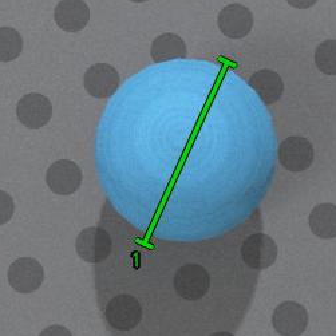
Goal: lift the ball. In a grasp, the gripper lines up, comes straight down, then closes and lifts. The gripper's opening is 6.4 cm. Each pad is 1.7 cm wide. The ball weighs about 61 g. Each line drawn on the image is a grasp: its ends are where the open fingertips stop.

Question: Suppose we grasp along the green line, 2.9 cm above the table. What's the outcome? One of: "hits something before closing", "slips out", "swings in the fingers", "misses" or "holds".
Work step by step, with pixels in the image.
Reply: Open fingertips: (144, 243) and (227, 62)
Way in: clear.
The fingers overlap it by 2.9 cm from their tips.
Width at the pads: 5.7 cm
Once gripped, the pads press on it head-on.
Weight: about 61 g
Center of mass: (185, 150), 0.1 cm horizontally from the middle of where it's gripped
The pads can hold that.
Answer: holds
